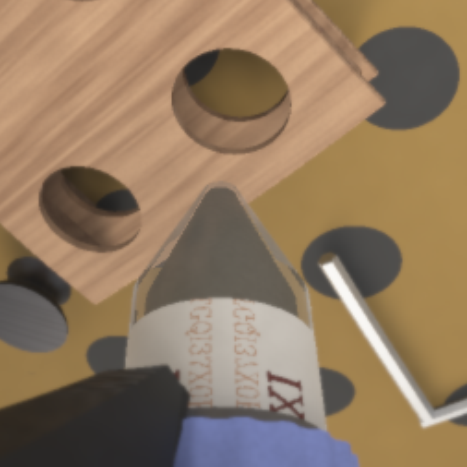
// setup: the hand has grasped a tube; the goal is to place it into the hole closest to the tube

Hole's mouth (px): (230, 103)
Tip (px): (220, 194)
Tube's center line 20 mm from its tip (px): (221, 298)
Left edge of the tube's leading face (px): (201, 192)
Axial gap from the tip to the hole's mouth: 34 mm
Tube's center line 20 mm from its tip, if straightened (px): (205, 279)
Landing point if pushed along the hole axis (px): (238, 97)
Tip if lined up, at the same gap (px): (211, 201)
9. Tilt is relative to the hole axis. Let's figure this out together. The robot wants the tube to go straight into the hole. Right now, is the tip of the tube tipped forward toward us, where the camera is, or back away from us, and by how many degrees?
Forward toward us, 10 degrees.
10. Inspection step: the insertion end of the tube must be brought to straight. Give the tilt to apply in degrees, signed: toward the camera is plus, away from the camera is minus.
-10°
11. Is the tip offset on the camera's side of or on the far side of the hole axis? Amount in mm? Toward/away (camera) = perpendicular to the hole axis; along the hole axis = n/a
2 mm to the camera's side
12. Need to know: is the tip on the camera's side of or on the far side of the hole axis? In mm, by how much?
2 mm to the camera's side
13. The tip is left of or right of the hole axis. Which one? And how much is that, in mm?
1 mm right
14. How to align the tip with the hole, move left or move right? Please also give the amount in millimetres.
1 mm left
